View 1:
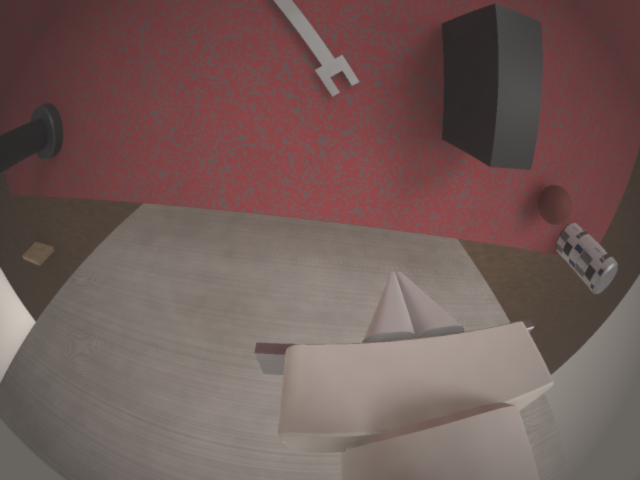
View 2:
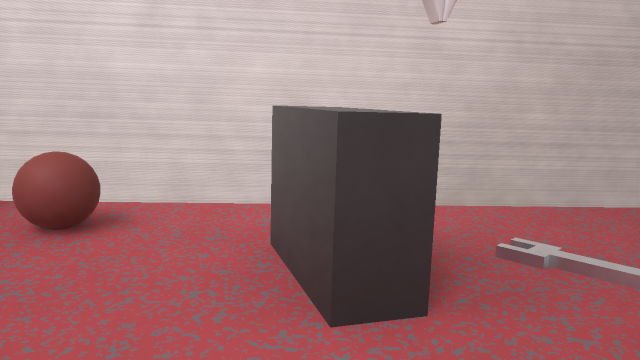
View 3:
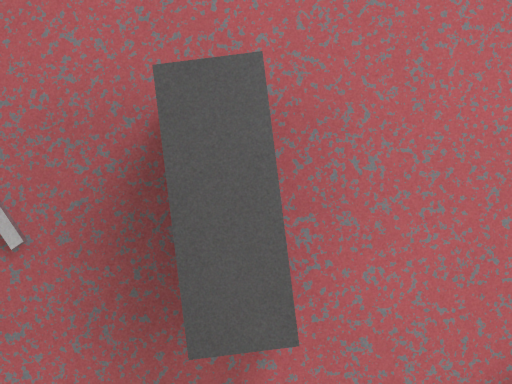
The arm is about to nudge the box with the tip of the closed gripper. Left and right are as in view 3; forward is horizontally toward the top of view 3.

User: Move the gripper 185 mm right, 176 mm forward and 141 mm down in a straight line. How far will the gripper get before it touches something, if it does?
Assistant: About 143 mm
